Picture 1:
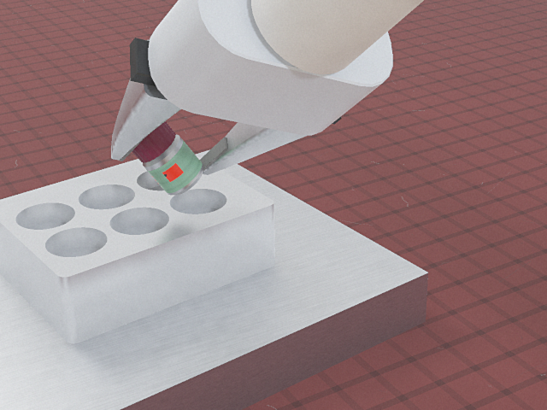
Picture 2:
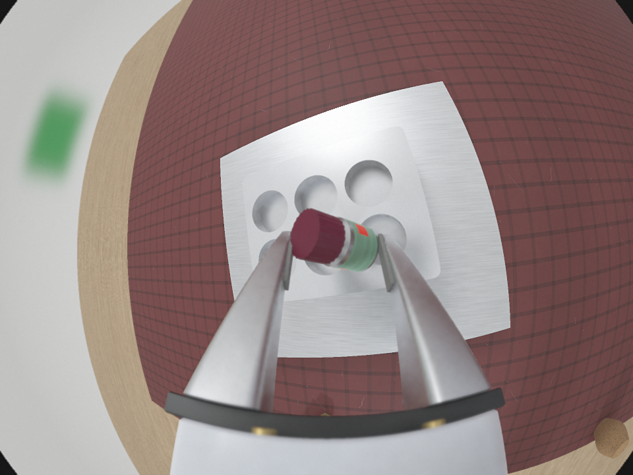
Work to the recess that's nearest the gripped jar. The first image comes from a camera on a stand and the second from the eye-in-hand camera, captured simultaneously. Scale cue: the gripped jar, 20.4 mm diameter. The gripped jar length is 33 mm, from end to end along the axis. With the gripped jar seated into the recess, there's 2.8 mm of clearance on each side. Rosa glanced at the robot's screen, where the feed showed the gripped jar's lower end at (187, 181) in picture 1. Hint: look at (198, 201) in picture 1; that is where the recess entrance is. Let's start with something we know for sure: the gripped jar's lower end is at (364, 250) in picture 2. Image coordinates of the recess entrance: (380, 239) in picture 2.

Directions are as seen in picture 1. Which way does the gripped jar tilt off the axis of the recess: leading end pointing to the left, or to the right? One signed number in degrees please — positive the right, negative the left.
33.8
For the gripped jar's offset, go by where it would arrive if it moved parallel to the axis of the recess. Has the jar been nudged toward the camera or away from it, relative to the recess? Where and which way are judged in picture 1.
Toward it
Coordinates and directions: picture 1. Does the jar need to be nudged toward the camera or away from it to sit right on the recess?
Away from it
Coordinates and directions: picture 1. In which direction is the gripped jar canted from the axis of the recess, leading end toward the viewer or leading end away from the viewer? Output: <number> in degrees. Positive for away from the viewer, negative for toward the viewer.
0.9
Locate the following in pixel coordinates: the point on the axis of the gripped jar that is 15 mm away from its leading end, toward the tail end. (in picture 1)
(166, 157)
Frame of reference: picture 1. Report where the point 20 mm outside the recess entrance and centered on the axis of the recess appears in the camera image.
(195, 161)
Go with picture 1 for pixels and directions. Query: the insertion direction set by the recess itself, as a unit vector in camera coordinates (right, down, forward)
[0.02, 0.89, 0.45]
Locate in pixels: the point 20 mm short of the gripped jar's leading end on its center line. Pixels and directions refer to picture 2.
(330, 240)
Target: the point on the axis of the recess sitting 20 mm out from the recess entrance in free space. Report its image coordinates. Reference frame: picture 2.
(376, 236)
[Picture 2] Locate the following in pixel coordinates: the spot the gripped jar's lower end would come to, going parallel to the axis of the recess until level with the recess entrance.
(368, 250)
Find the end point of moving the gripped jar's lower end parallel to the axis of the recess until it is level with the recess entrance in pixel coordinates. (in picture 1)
(189, 208)
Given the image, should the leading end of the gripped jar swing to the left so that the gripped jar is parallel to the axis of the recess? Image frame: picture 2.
Yes
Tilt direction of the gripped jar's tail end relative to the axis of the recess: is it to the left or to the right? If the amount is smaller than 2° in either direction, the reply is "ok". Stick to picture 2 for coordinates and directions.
Left
